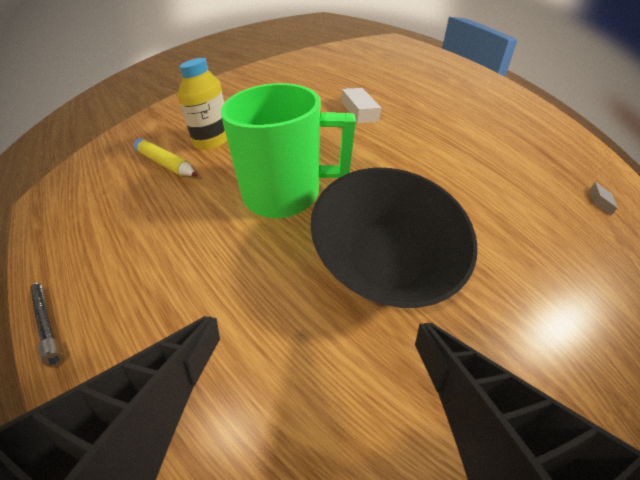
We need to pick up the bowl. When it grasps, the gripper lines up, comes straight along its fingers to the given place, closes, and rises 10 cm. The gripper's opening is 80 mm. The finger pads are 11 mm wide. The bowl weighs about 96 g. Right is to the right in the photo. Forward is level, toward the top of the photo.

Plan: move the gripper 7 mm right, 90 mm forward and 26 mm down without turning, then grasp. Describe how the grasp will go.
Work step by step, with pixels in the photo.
Open fingertips: [267, 204] and [390, 208]
Their height above the table: 59 mm
Way in: clear.
Between the pads: nothing. They close 16 mm to the side of it.
Answer: The fingers miss it, and close on air.
